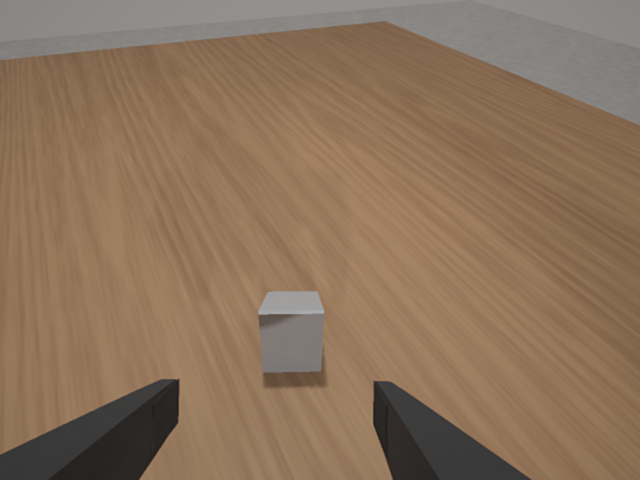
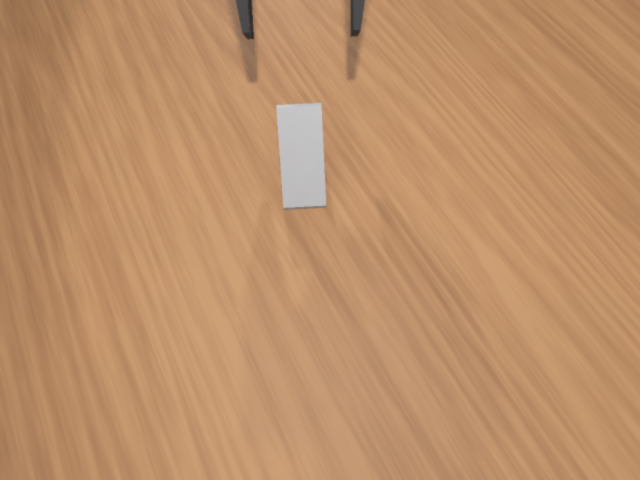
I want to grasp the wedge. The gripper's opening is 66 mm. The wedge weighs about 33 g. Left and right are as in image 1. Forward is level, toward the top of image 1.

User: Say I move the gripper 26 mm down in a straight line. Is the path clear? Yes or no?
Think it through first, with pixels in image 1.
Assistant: Path of the gripper's tip: [276, 401] to [278, 440]
Height above the table: 53 mm to 27 mm
Nothing is in the way.
Answer: Yes
